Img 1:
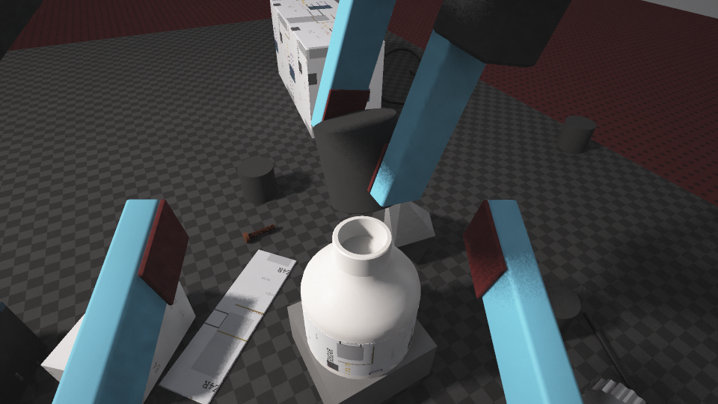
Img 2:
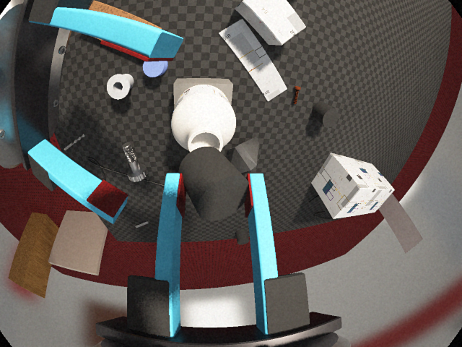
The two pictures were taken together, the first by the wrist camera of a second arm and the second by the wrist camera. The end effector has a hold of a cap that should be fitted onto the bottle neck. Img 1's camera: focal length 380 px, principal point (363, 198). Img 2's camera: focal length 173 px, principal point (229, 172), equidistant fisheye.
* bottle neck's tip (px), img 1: (362, 235)
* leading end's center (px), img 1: (369, 195)
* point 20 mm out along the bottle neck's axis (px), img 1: (364, 196)
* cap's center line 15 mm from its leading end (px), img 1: (361, 154)
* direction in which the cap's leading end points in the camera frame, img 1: [0.19, 0.90, 0.40]
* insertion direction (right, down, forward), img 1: [-0.03, 0.76, 0.65]
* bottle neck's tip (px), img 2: (205, 145)
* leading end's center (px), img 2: (201, 167)
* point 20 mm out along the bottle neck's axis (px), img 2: (207, 164)
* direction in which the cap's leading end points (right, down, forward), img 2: [-0.50, -0.56, 0.66]
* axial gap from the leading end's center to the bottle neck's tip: 22.7 mm
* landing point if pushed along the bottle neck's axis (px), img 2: (200, 146)
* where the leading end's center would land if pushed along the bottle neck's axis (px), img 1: (367, 240)

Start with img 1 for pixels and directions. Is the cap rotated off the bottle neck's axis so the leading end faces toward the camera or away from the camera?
toward

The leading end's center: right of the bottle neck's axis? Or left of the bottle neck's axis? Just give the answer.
right

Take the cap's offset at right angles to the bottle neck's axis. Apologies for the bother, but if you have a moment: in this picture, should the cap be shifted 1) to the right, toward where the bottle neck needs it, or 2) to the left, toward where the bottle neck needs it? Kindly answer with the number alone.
2

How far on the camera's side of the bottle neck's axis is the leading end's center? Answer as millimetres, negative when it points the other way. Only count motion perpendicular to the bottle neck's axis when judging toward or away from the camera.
+2.5

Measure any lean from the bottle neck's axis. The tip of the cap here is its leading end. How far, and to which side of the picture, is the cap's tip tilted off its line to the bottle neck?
13° to the right

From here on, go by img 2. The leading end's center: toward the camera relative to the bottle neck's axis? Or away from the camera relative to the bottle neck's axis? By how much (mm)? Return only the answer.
0.2 mm away

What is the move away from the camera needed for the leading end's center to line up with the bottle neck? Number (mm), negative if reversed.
-0.2
